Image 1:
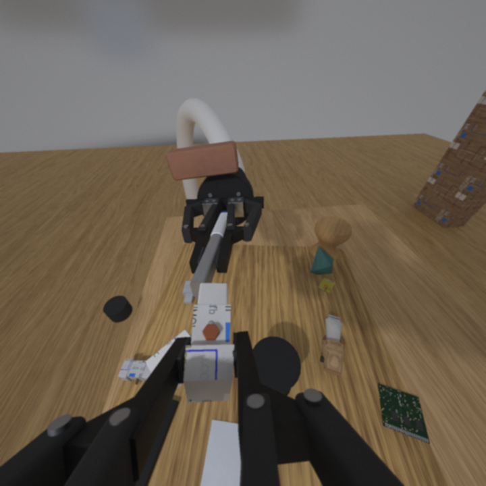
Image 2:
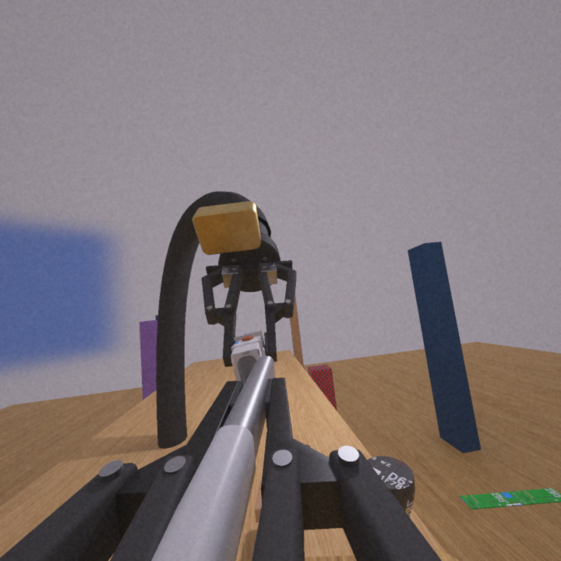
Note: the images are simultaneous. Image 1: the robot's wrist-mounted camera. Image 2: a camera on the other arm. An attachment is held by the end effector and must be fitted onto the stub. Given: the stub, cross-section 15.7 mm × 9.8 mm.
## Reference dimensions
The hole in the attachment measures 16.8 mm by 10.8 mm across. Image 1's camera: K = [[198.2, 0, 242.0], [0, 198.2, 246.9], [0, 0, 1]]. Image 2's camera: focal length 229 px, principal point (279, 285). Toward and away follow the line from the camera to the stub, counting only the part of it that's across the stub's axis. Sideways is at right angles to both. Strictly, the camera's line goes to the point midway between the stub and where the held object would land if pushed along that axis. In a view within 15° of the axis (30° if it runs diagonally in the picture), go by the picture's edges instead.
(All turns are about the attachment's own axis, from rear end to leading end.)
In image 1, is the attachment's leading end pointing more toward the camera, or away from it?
Away

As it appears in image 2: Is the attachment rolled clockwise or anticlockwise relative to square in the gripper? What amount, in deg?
Anticlockwise, 8.5°

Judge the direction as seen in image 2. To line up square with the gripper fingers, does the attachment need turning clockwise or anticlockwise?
Clockwise

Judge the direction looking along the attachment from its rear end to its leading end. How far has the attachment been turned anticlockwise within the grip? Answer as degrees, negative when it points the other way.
-8.5
